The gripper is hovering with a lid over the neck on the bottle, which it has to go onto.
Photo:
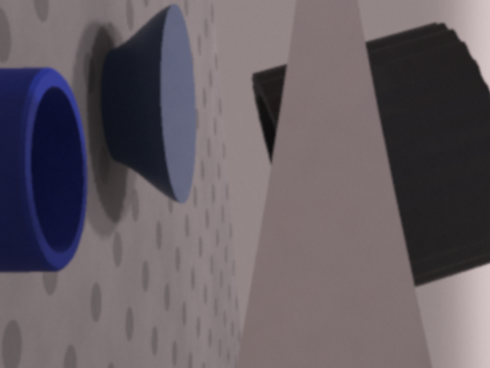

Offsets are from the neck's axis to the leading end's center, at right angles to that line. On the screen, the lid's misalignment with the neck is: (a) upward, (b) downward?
(b) downward
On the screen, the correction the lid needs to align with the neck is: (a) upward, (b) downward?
(a) upward
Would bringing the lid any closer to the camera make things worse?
No
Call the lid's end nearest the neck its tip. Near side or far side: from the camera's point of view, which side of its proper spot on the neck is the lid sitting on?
Far side
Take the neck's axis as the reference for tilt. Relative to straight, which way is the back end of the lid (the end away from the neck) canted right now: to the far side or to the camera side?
Far side
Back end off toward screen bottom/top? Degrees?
Toward screen top, 16°
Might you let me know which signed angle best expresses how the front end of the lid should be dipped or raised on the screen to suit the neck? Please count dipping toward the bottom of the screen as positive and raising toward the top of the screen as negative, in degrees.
-16°
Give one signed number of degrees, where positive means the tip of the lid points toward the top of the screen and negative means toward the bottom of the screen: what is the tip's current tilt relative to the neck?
-16
